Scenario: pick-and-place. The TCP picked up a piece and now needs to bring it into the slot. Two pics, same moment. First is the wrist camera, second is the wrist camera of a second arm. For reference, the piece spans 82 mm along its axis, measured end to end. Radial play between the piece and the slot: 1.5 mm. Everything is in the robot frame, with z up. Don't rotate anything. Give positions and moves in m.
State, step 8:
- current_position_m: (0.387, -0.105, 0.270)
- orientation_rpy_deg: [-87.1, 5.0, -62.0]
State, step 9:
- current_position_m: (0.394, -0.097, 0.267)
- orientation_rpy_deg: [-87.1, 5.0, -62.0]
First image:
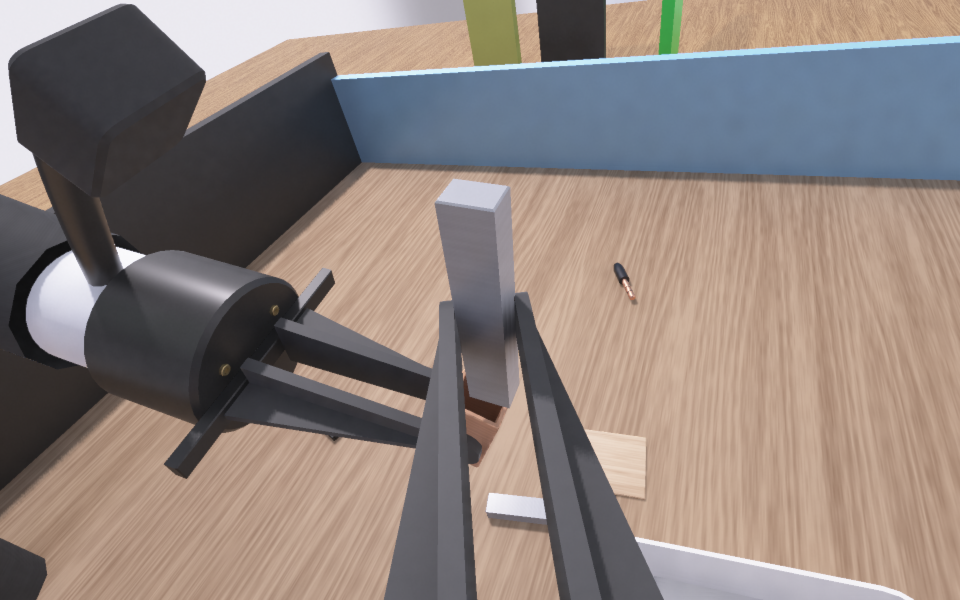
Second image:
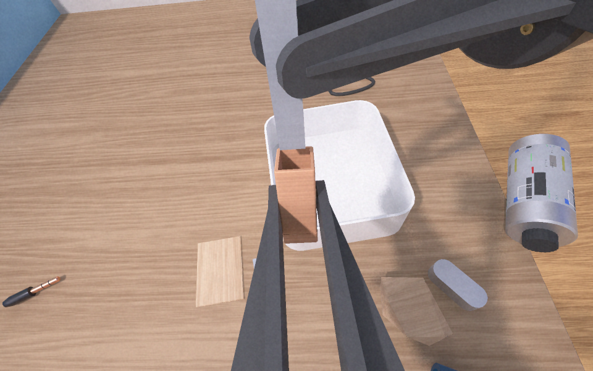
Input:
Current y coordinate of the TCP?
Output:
-0.097
